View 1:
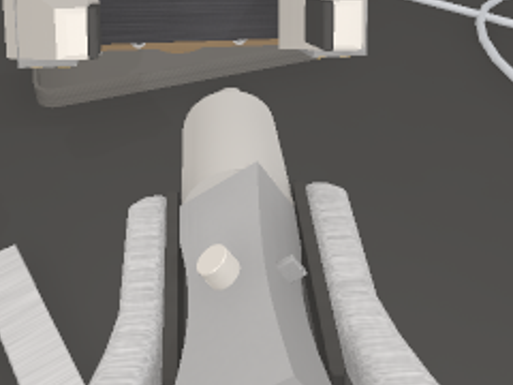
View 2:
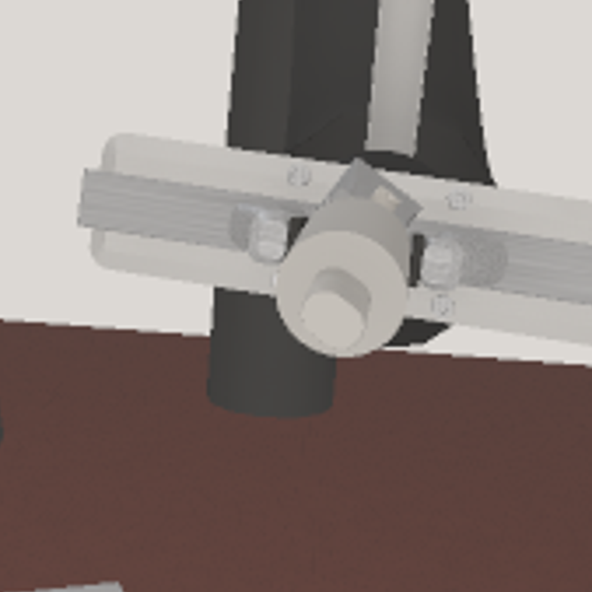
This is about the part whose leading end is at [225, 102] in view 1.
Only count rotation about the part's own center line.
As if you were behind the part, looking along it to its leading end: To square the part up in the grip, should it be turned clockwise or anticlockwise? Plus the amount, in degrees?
clockwise, 29 deg
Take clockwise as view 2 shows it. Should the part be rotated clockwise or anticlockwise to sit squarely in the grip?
anticlockwise
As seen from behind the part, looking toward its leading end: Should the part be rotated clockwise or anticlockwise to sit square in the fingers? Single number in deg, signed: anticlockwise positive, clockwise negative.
-29
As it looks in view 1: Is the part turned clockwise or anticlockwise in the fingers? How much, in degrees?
anticlockwise, 29 deg
